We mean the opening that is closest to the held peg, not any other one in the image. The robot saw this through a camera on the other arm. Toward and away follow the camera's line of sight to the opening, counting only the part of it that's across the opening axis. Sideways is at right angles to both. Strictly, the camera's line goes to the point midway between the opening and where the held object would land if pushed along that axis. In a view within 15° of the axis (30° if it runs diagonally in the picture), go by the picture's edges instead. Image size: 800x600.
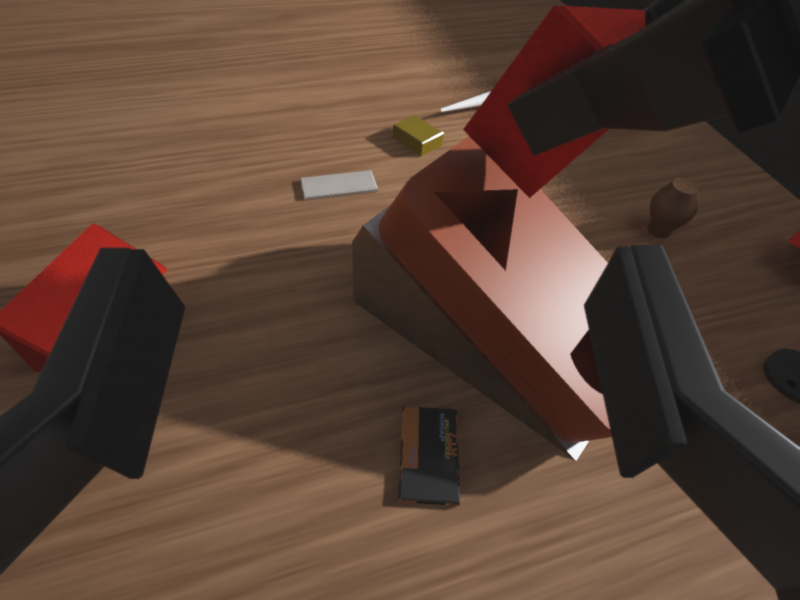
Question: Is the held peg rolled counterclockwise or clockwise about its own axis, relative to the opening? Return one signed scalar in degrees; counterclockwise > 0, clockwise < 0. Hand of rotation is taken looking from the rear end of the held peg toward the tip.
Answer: +3
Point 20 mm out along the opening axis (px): (518,187)
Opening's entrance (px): (486,216)
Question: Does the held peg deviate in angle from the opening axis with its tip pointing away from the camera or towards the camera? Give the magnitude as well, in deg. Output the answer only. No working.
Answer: 4 degrees away
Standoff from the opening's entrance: 10.9 mm
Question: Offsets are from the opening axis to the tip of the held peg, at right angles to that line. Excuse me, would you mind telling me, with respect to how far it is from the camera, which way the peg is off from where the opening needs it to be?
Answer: Too far from the camera
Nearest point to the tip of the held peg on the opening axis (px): (503,201)
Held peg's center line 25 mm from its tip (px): (549,108)
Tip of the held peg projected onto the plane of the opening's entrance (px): (493,169)
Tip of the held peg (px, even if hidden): (509,152)
